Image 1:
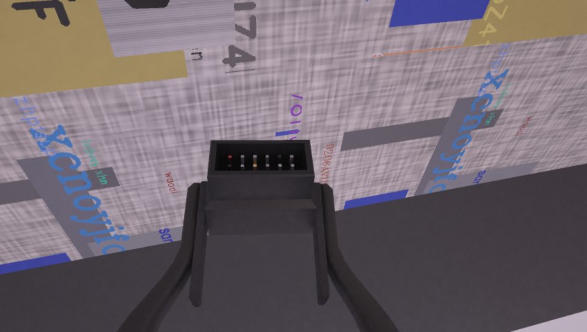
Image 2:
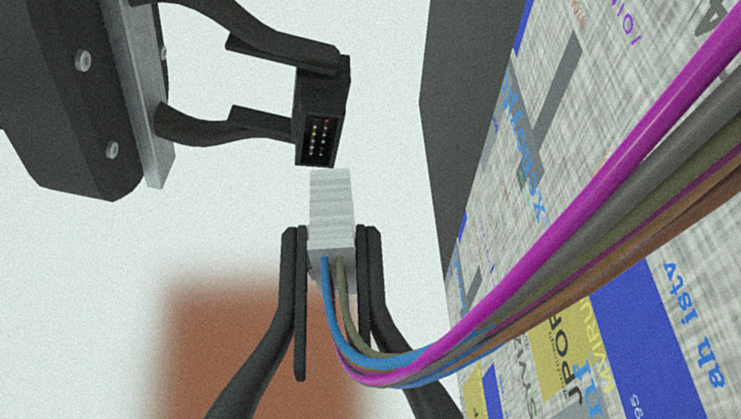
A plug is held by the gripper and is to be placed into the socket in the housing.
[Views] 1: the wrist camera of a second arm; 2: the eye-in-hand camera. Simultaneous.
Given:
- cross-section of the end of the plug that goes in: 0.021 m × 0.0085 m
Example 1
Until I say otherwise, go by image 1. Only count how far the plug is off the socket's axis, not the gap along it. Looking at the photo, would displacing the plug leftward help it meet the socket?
No

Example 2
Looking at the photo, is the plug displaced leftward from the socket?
Yes

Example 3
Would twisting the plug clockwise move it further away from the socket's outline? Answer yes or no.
No

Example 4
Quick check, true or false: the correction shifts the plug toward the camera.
True

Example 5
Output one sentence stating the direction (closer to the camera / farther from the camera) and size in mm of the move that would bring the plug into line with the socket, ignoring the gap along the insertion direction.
Move it 4 mm closer to the camera.

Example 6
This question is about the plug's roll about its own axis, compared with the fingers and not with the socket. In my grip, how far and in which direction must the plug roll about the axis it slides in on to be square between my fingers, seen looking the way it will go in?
5° clockwise
